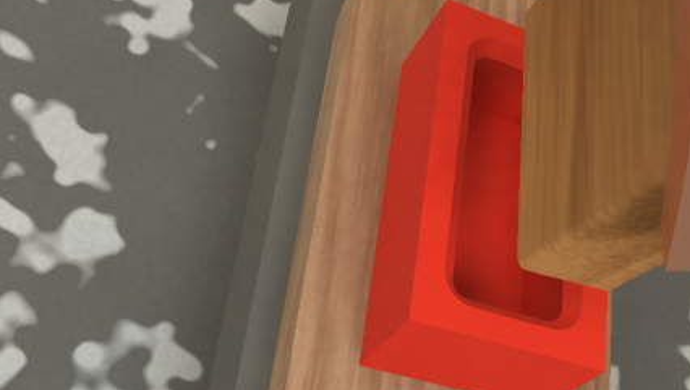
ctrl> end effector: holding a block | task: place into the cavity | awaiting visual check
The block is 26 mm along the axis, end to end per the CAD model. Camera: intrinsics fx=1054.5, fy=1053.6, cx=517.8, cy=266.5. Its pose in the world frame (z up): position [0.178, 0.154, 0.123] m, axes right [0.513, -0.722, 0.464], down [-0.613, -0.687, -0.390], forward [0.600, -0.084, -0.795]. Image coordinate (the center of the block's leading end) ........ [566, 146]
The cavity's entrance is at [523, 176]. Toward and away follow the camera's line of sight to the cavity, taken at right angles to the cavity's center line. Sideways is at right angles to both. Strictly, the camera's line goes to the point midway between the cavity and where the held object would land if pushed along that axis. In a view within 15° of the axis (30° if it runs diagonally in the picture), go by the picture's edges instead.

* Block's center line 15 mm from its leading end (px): [660, 77]
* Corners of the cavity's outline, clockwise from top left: [481, 44], [578, 82], [568, 320], [457, 288]
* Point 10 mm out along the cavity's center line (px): [570, 130]
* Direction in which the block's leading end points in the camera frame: [-0.51, 0.31, 0.80]
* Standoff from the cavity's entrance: 9.3 mm
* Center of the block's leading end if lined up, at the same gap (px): [566, 133]
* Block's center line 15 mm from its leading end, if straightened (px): [652, 64]
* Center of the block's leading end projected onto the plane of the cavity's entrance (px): [522, 189]
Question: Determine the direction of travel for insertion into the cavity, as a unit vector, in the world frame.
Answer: [0.00, 0.00, -1.00]
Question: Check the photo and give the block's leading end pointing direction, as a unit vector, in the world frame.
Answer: [0.02, 0.09, -1.00]
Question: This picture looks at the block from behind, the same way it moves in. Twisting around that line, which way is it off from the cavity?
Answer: Counterclockwise.
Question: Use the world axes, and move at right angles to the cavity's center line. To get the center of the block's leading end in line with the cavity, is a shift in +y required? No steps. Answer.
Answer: Yes
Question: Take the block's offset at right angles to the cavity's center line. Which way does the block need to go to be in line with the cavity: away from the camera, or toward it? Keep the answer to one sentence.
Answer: It needs to go away from the camera.
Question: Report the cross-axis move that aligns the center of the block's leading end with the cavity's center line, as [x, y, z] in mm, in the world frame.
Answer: [1.4, 0.8, 0.0]
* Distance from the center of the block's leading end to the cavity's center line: 1.6 mm
